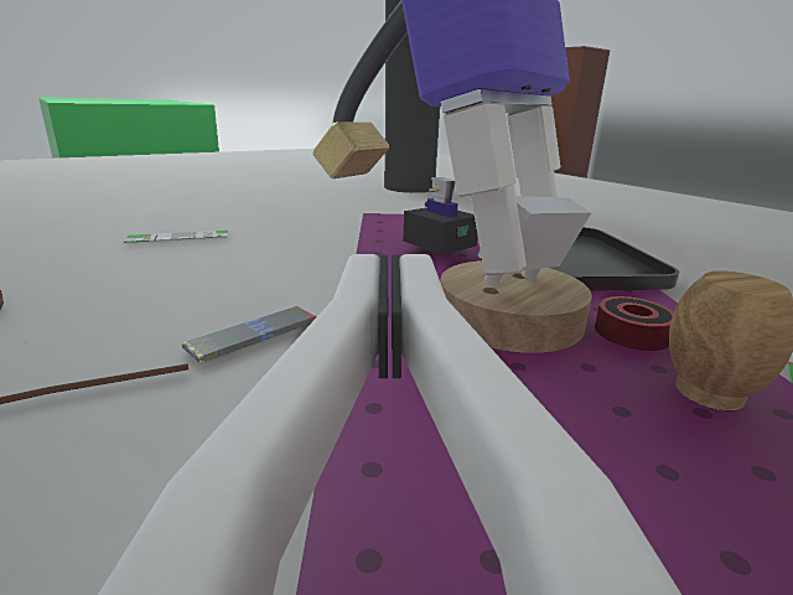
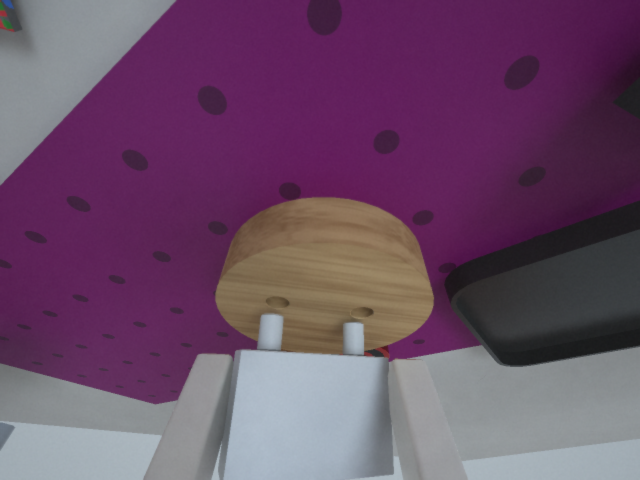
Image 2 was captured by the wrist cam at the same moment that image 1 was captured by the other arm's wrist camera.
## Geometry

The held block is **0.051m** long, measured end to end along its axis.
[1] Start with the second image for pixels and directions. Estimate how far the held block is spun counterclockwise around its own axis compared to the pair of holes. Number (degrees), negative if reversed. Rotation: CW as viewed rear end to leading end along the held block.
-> -12
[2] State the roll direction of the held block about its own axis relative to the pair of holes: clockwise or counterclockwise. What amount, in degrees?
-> Clockwise, 12°
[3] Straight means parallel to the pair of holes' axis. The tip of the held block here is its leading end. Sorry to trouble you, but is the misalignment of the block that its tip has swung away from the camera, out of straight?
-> No
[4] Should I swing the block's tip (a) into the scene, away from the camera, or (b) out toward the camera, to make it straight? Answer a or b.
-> a
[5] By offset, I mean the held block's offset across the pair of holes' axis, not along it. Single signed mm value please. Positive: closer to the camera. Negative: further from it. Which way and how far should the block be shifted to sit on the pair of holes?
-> 3
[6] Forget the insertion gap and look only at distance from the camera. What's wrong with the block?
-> Too far from the camera.
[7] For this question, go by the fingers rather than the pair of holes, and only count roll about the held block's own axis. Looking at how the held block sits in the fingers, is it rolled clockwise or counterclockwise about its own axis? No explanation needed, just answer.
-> Clockwise
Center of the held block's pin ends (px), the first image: x=510, y=279
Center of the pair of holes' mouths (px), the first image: x=506, y=283
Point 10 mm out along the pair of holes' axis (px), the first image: x=508, y=267
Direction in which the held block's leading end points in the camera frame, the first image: [-0.31, 0.79, 0.53]
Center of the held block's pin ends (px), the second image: x=314, y=319
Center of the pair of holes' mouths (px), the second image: x=320, y=308
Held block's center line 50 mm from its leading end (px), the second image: x=307, y=468
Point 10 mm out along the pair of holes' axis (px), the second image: x=319, y=331
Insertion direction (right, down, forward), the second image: [0.03, -0.73, 0.68]
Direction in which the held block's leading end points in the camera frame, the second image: [0.04, -0.92, 0.39]
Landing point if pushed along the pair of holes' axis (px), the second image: x=315, y=311
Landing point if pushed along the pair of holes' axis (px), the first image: x=509, y=285
